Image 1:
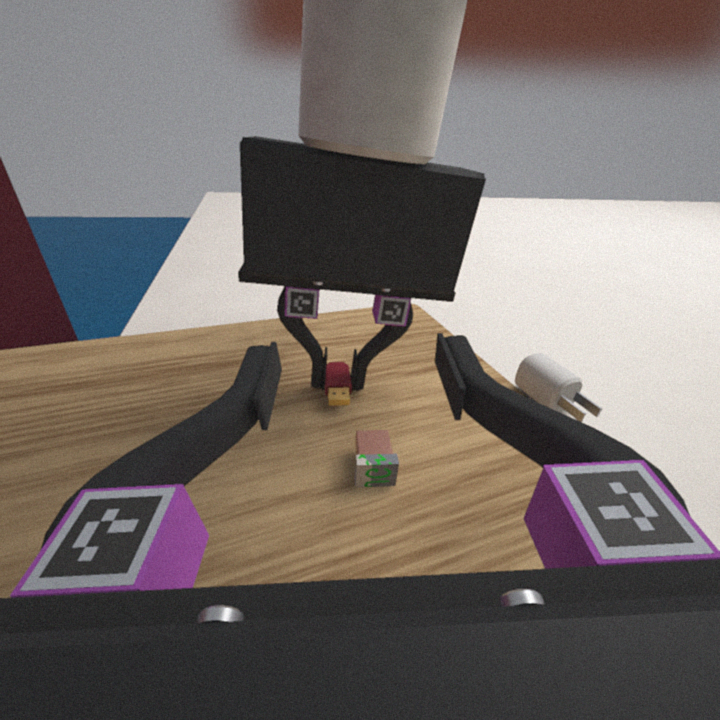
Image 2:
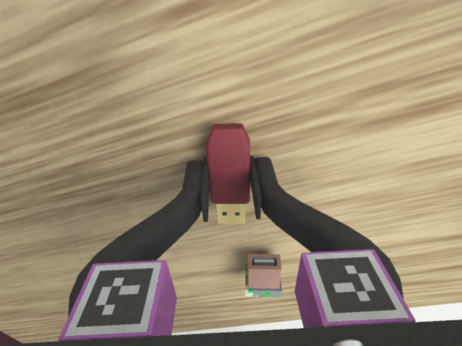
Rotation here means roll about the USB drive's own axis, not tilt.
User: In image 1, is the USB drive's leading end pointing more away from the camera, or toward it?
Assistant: toward

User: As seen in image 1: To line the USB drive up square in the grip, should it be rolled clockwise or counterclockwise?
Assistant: clockwise
